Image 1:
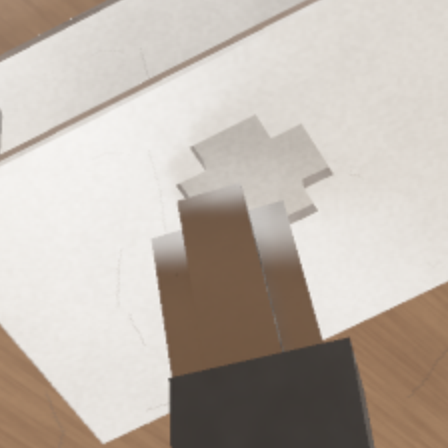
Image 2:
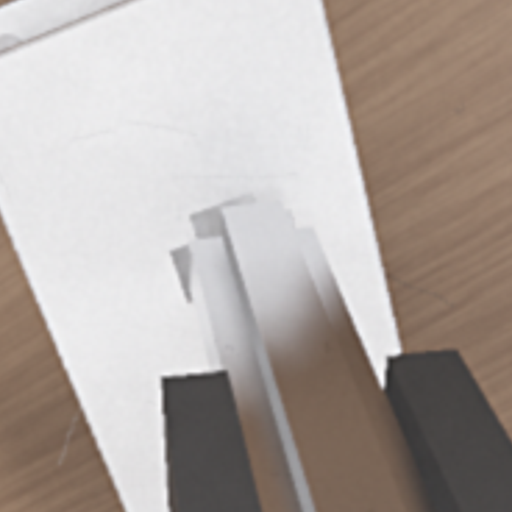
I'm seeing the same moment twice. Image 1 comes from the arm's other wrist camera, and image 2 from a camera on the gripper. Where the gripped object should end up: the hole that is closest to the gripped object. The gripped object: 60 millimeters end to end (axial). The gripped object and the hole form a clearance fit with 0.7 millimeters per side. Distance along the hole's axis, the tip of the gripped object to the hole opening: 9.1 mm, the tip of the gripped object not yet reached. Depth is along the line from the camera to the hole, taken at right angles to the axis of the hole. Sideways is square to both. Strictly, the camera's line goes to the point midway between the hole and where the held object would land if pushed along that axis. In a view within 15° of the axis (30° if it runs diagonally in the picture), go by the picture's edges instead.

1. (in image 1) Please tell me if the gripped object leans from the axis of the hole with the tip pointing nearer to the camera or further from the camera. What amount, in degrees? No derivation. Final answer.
1° further
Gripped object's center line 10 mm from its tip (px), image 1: (237, 301)
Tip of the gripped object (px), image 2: (249, 256)
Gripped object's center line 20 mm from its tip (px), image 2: (278, 345)
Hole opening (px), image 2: (237, 257)
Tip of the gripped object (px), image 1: (223, 239)
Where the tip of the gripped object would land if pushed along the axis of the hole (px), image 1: (216, 187)
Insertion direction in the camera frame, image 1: [-0.13, -0.49, 0.86]
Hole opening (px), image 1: (255, 179)
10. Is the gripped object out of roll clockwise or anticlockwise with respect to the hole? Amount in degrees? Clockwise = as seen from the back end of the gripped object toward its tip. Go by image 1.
14° clockwise
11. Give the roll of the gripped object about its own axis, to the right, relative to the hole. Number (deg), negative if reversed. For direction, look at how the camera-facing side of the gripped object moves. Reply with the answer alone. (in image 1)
+14
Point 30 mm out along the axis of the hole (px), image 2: (274, 378)
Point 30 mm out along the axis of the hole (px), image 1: (290, 374)
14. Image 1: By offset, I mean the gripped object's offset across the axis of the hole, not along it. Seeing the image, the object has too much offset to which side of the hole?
The left
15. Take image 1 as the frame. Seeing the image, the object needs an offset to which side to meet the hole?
The right
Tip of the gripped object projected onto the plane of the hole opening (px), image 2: (239, 225)
